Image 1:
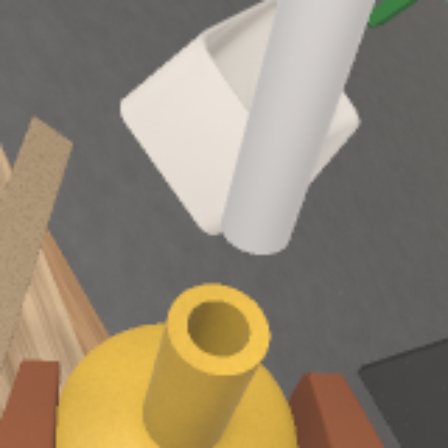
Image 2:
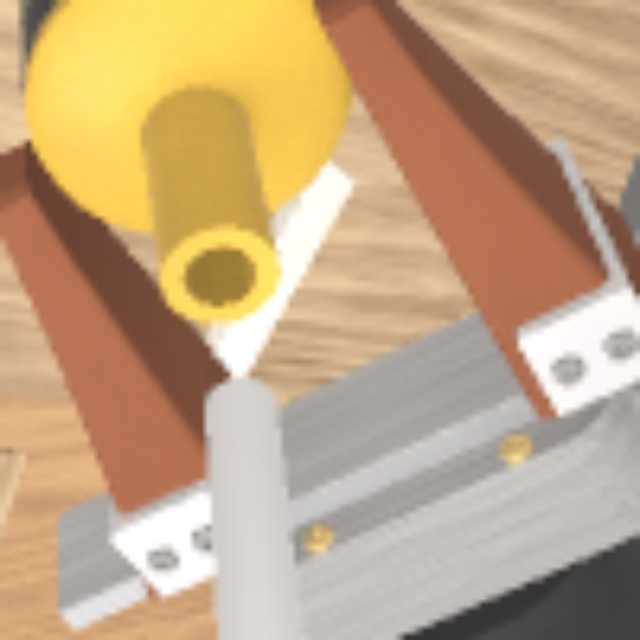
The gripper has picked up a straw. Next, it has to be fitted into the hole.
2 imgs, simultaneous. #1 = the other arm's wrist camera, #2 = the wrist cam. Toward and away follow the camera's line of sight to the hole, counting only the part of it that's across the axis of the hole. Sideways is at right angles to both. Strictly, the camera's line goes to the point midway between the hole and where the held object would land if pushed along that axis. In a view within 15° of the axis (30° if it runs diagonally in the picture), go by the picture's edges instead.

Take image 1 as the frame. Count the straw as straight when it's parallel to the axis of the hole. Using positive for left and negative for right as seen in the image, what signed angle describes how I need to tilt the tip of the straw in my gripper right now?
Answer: 3.2°
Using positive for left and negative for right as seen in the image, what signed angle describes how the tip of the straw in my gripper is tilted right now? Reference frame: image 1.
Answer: -3.2°
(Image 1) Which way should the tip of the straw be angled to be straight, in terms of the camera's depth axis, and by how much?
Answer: Away from the camera, 8.3°
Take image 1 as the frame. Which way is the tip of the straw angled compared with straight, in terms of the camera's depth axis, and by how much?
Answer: Toward the camera, 8.3°
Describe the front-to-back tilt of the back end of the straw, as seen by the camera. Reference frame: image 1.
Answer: Leaning away from the camera
